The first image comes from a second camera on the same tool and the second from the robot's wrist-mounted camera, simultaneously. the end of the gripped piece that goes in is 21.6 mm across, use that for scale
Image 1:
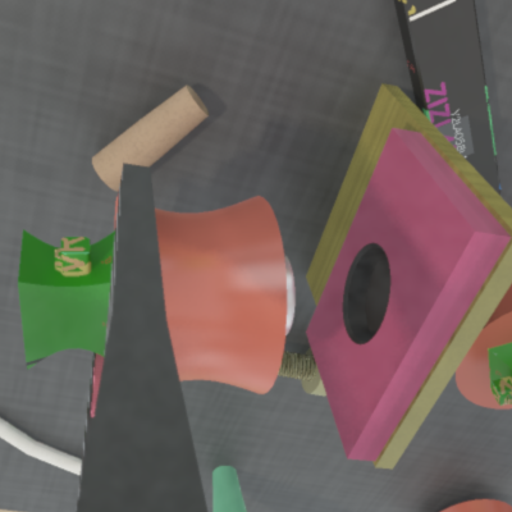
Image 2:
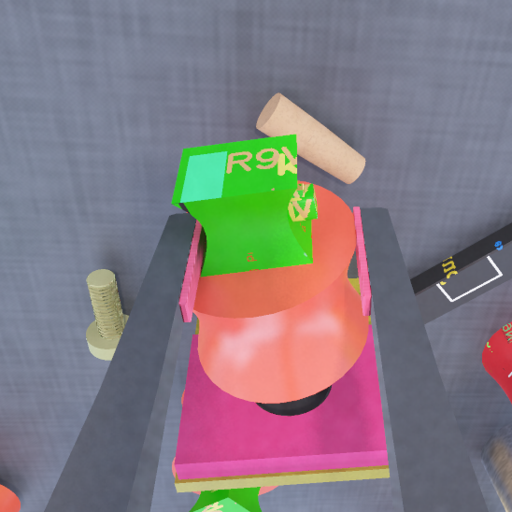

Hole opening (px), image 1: (364, 293)
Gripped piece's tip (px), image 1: (281, 294)
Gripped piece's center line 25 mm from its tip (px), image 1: (179, 296)
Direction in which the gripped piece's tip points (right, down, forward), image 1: [0.99, -0.02, 0.15]
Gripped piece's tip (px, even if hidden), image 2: (286, 342)
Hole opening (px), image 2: (290, 381)
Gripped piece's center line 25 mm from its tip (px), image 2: (269, 281)
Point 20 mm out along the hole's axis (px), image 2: (287, 337)
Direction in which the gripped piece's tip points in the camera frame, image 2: [0.12, 0.70, 0.70]
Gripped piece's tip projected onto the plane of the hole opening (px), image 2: (291, 394)
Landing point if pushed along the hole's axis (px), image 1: (371, 306)
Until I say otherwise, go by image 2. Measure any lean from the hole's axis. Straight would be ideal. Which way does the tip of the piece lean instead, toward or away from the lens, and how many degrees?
Away from the lens, 4°
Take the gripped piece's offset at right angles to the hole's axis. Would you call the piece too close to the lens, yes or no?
Yes
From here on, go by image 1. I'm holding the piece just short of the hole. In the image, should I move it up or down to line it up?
up
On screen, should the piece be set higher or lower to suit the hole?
higher
